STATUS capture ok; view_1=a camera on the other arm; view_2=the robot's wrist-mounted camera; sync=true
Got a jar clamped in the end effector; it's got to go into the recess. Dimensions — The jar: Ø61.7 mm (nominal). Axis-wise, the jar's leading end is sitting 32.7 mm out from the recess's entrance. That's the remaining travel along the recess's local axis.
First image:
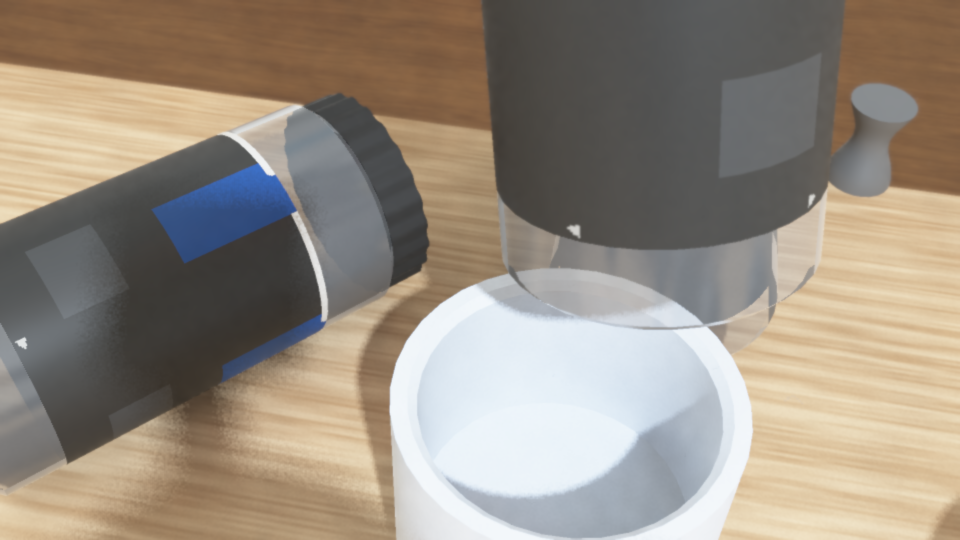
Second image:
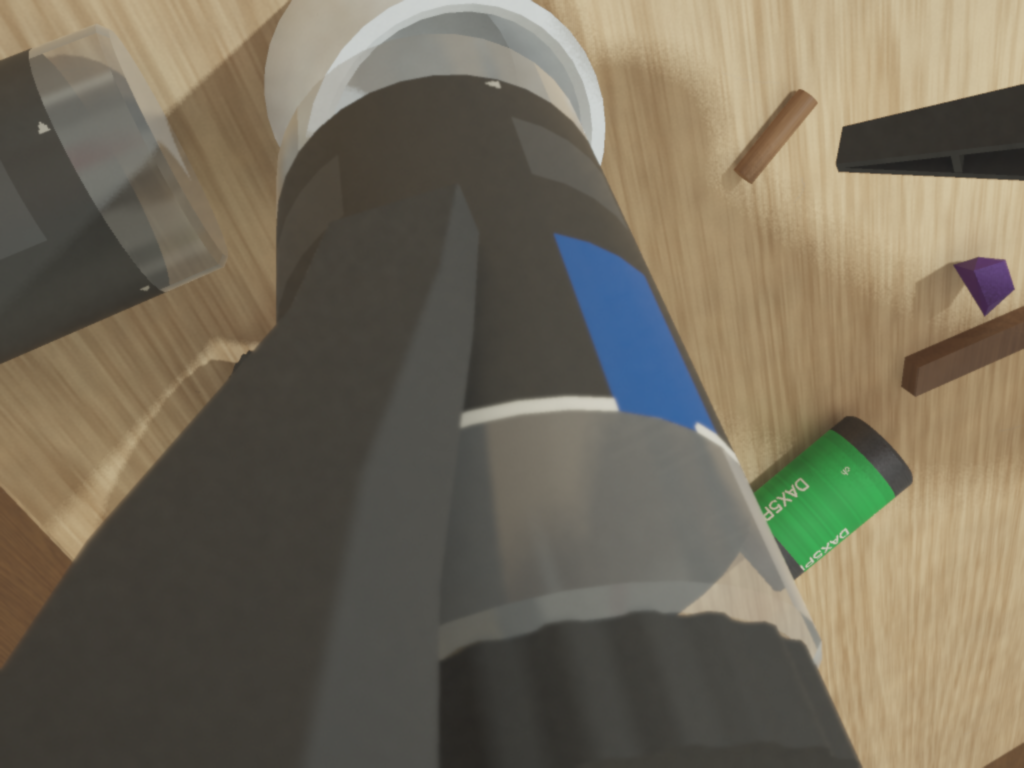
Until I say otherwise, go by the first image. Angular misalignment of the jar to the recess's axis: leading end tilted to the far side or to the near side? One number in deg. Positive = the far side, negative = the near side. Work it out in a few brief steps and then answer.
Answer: If it were straight, the jar would be seen about 47° from end-on
It's seen about 61° from end-on
Its back end leans 61 - 47 = 14° to the far side, so its leading end points to the near side
Answer: -14

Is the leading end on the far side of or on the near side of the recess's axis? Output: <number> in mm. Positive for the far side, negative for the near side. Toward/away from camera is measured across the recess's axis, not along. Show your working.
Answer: The first image: leading end at [657, 248], recess at [570, 396]
The second image: leading end at [435, 179], recess at [463, 156]
Let g be the gap along the axis, d the offset away from the first image's camera, and s the offset to the right in the first image
s ≈ 12.0 mm
In the first image it looks 31.3 mm out along the axis: 0.62 g + 0.79 d - 0.03 s = 31.3
In the second image it looks -1.2 mm out along the axis: 0.44 g - 0.42 d - 0.79 s = -1.2
Solving: g = 32.6 mm, d = 14.5 mm
Answer: 14.5

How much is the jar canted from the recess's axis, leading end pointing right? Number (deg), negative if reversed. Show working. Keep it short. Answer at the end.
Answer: Leading end at [657, 248]
30 mm back along its center line: [658, 106]
If it were straight, that would be at [683, 128]
The difference has a component of 27.8 px left
At about 5.62 px/mm, that's 27.8 / 5.62 = 4.9 mm
Its back end leans asin(4.9 / 30) = 9° that way, so its leading end points right
Answer: 9

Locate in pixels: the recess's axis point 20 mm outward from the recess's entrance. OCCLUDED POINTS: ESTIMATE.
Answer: [579, 334]

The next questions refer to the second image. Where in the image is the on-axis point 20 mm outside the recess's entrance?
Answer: [493, 184]

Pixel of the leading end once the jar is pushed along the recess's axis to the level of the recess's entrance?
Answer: [392, 132]

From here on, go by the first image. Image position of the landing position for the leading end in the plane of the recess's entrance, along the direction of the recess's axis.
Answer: [635, 355]

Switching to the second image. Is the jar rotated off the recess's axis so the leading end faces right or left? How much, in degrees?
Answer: 11° right

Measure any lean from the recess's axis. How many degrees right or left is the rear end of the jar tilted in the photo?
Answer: 11° left.
